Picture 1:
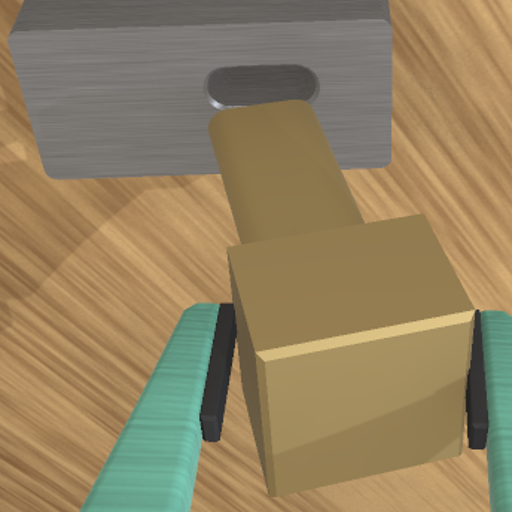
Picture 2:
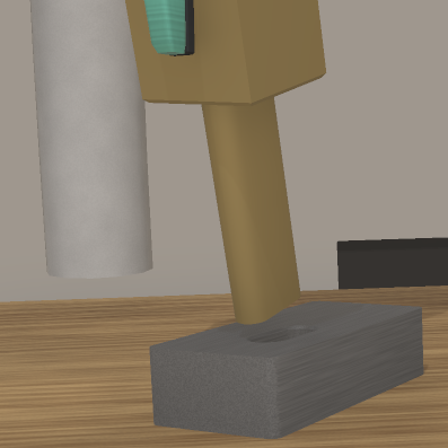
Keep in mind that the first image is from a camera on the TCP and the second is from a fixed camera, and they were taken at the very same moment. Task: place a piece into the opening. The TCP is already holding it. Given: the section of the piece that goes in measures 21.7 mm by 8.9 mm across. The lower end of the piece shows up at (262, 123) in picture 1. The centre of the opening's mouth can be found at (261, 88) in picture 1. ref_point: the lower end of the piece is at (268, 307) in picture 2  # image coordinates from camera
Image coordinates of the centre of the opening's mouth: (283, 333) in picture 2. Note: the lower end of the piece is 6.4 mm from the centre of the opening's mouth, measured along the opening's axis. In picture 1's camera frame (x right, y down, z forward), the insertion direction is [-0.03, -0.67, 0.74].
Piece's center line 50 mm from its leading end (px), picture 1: (321, 282)
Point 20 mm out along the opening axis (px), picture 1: (257, 147)
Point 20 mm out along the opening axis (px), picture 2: (280, 253)
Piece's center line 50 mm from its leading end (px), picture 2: (239, 109)
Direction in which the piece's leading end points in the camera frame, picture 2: [0.09, 0.93, 0.36]
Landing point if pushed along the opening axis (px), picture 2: (269, 332)
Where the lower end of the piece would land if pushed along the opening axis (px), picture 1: (263, 104)

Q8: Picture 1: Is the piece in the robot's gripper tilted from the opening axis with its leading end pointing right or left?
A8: Left

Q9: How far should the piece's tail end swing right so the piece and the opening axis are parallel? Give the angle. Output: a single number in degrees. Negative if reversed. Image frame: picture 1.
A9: -13

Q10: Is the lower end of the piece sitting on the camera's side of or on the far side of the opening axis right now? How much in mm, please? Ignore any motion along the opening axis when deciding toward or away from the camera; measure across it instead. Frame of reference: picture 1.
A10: Far side, 4 mm

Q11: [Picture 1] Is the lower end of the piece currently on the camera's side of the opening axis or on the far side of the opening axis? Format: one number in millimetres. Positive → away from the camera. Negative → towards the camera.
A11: 4

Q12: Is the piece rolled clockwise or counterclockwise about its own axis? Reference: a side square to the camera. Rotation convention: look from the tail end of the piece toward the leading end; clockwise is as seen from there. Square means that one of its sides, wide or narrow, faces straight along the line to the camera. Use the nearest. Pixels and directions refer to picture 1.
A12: Clockwise

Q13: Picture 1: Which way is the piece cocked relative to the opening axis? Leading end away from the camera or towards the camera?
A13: Away

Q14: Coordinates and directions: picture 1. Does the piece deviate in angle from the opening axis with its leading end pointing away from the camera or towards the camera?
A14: Away
